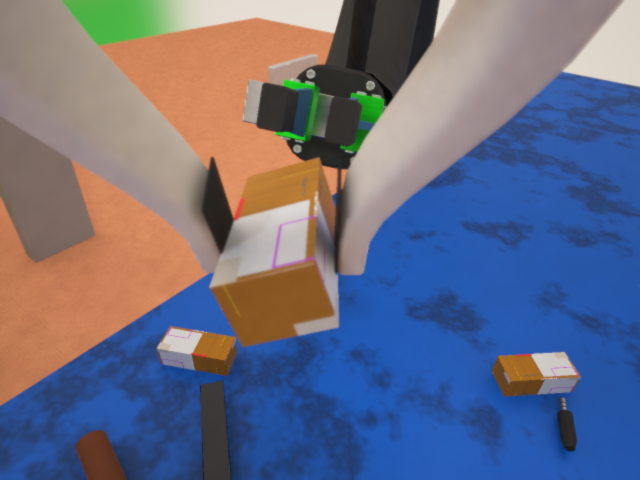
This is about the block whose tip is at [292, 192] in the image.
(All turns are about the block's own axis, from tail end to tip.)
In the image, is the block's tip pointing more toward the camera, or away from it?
Away
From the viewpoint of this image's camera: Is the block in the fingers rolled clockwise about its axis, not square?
No
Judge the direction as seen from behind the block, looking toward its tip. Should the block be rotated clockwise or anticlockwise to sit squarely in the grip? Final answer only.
Clockwise
